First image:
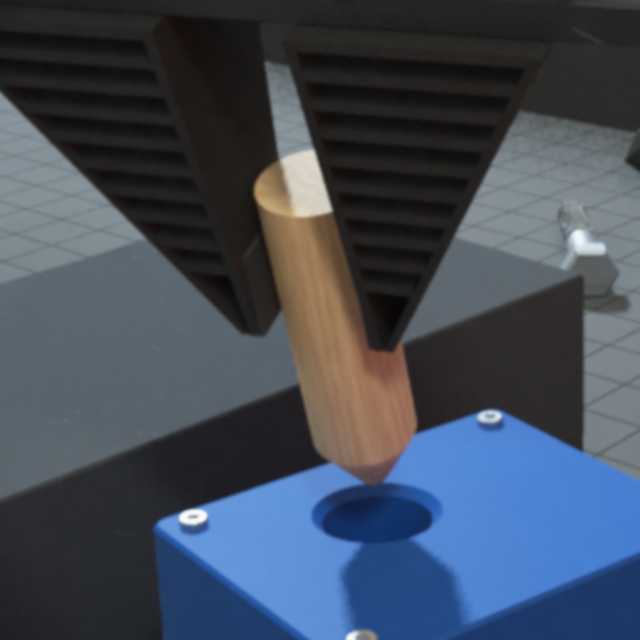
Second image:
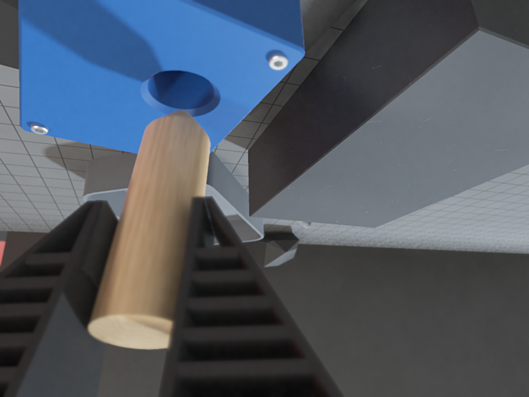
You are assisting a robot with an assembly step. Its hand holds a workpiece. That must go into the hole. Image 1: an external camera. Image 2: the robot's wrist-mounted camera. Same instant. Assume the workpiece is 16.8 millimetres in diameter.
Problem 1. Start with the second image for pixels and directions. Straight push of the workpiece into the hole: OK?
No. Tilt the workpiece's rear end 5.3 degrees to the right and 18.2 degrees away from the viewer, pivoting on its leading end. Then slide it straight in.
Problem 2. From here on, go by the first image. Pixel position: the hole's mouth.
(377, 512)
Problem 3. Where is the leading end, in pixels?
(374, 474)
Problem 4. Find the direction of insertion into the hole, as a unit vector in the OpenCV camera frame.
[0.01, 0.94, 0.34]
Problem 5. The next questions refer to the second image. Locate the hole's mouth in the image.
(181, 95)
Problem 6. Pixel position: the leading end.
(182, 117)
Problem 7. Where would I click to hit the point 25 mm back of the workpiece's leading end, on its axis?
(168, 186)
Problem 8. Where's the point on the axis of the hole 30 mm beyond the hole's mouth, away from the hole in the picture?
(176, 197)
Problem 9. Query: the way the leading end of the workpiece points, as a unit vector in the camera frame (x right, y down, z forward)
[-0.01, -0.77, 0.63]
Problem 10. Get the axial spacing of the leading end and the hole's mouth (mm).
7 mm
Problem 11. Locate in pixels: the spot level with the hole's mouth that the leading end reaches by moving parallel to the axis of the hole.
(183, 96)
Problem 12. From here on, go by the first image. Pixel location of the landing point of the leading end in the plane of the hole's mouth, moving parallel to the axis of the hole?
(375, 510)
